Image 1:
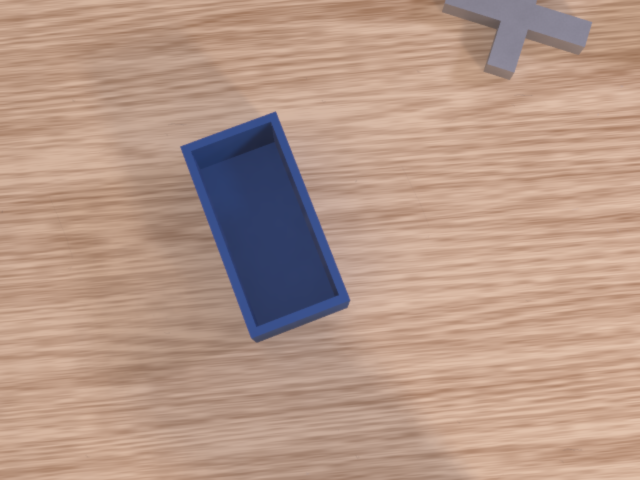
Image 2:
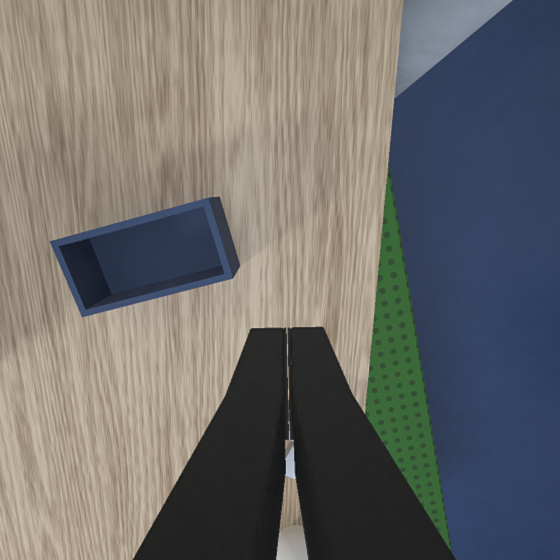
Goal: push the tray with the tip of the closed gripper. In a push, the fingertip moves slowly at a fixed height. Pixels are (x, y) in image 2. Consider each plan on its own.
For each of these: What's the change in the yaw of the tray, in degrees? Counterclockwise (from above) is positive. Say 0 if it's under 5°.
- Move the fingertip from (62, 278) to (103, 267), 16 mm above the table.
0
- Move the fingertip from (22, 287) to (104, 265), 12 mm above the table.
0
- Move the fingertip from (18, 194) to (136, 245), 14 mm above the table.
19
